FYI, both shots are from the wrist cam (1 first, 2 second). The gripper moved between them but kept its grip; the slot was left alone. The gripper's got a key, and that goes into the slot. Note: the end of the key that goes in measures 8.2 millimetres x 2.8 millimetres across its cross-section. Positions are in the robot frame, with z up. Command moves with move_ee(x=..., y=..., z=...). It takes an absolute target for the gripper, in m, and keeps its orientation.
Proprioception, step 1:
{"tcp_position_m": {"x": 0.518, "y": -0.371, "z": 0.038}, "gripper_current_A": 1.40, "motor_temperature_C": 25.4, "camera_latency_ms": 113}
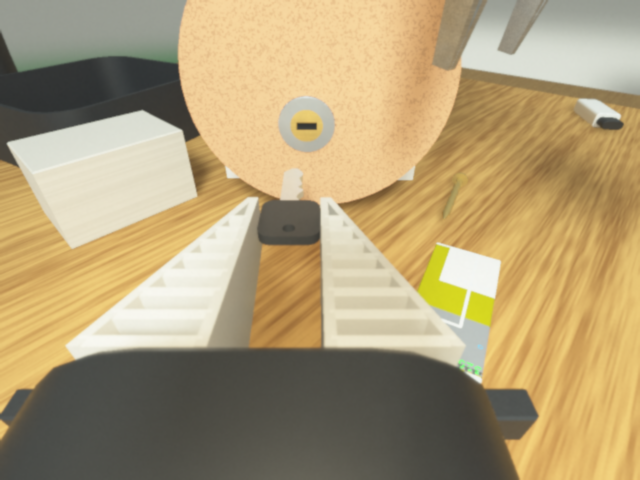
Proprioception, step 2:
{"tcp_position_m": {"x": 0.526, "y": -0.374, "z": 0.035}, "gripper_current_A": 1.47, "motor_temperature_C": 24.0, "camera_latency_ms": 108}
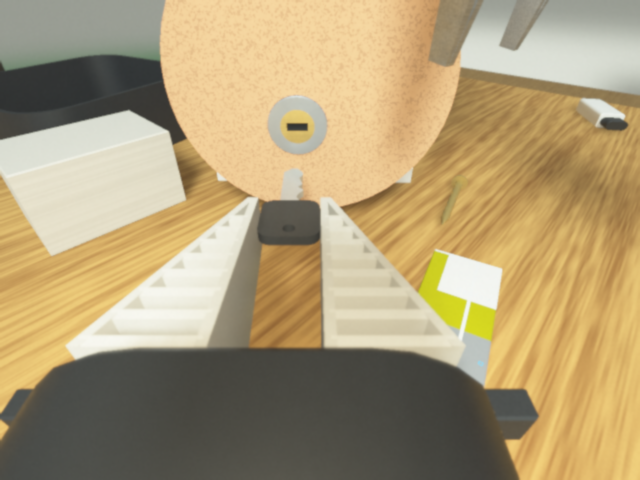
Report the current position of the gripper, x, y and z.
{"x": 0.526, "y": -0.374, "z": 0.035}
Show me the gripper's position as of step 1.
{"x": 0.518, "y": -0.371, "z": 0.038}
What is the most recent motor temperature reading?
24.0 C
